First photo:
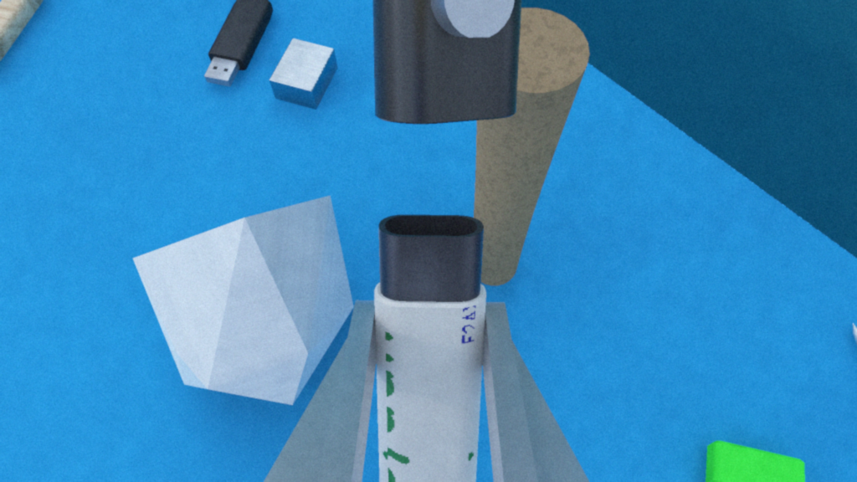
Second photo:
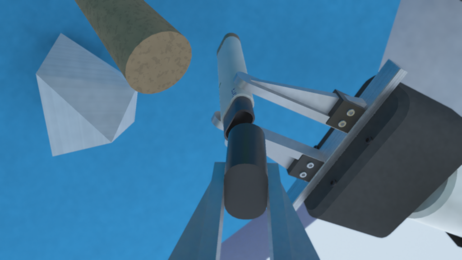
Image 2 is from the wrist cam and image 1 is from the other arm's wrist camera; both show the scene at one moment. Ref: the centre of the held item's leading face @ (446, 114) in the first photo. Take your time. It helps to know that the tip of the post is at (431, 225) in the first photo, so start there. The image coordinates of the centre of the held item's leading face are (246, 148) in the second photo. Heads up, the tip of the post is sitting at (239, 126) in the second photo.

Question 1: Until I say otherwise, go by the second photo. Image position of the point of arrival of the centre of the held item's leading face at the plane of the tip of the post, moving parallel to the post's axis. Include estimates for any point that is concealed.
(242, 123)

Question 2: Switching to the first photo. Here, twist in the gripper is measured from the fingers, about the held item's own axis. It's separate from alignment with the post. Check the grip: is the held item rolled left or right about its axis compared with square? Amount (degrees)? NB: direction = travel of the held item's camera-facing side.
0°

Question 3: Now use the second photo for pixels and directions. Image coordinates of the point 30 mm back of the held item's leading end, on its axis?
(245, 192)

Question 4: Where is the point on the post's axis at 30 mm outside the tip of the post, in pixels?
(244, 163)

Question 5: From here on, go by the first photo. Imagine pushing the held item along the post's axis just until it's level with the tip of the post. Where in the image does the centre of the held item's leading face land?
(444, 226)

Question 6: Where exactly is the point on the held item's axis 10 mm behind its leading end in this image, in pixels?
(447, 56)

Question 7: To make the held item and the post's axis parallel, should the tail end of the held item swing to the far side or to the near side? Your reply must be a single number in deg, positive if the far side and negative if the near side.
-6

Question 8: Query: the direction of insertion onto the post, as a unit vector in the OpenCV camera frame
[-0.01, 0.90, 0.44]

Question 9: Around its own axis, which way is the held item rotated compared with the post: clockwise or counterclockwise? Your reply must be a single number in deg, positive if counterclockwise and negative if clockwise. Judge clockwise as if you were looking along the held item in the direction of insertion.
28

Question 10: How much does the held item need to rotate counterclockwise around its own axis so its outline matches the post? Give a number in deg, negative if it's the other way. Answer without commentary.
-28

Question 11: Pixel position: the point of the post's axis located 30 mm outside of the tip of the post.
(433, 69)
